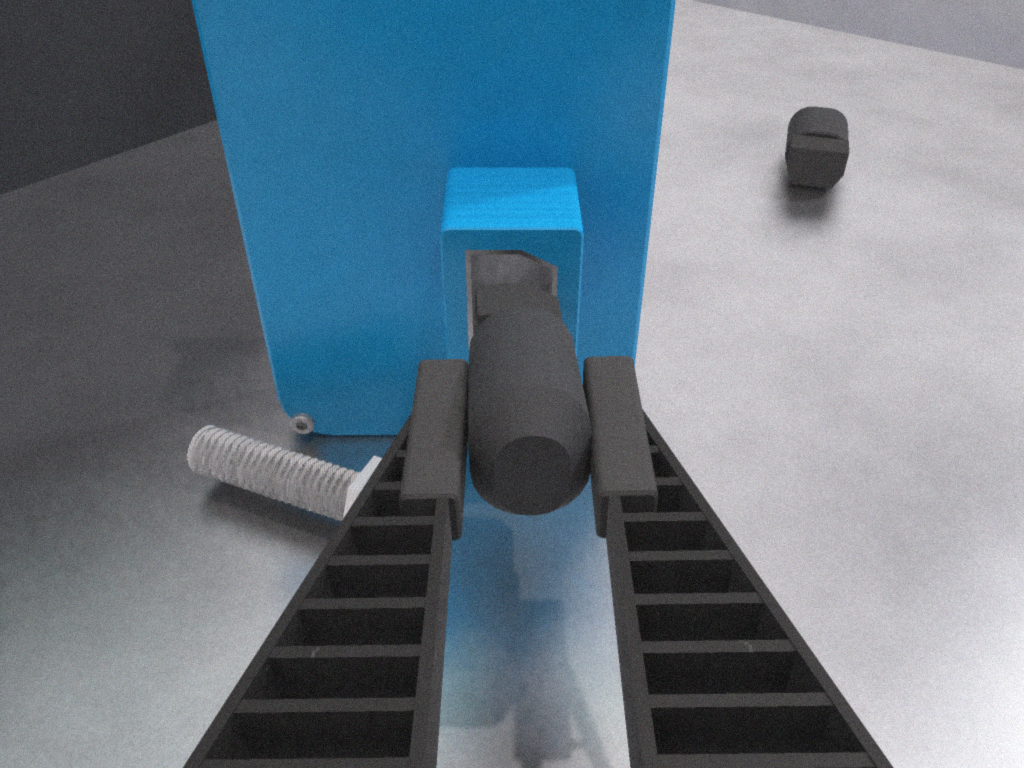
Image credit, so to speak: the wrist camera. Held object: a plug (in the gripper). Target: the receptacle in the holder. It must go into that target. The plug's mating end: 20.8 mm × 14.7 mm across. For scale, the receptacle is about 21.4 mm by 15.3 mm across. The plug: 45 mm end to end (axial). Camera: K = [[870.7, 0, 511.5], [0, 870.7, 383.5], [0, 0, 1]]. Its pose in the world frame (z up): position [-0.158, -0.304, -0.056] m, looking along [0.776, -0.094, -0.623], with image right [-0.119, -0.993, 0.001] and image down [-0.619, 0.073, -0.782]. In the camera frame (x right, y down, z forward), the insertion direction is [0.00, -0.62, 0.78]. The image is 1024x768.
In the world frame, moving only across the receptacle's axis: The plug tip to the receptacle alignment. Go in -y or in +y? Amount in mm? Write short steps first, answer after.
Move right ≈ -1.2 mm, along [-0.11, -0.99, 0.01]
Move away from the camera ≈ -2.4 mm, along [0.00, -0.01, -1.00]
y: -1.2 × -0.99 + -2.4 × -0.01 = 1.2 mm
So: +y, 1.2 mm
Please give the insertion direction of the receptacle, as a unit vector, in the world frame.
[0.99, -0.11, 0.00]
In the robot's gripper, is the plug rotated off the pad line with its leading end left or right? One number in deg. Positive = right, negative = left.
-2
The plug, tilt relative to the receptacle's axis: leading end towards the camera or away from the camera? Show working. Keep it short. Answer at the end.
If it were straight, the plug would be seen about 35° from end-on
It's seen about 27° from end-on
Its back end leans 35 - 27 = 8° towards the camera, so its leading end points away from the camera
So: away
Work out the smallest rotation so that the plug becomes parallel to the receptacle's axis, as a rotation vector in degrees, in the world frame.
[-1, -8, -2]
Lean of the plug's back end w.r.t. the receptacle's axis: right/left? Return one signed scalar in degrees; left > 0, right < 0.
-2
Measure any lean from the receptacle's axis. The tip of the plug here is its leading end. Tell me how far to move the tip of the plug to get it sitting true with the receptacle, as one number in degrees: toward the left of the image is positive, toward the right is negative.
-2°
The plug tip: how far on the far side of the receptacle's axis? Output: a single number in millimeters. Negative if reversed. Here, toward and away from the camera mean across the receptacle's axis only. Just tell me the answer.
2.4
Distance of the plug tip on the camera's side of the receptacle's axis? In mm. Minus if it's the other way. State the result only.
-2.4
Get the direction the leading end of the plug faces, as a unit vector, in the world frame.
[0.99, -0.08, -0.15]
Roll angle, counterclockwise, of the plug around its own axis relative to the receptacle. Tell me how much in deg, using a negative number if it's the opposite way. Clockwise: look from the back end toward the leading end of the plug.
1
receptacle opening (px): [511, 303]
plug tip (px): [518, 333]
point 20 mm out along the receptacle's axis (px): [512, 366]
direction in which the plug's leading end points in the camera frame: [-0.04, -0.50, 0.86]
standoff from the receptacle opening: 6.8 mm
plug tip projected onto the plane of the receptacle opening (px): [518, 313]
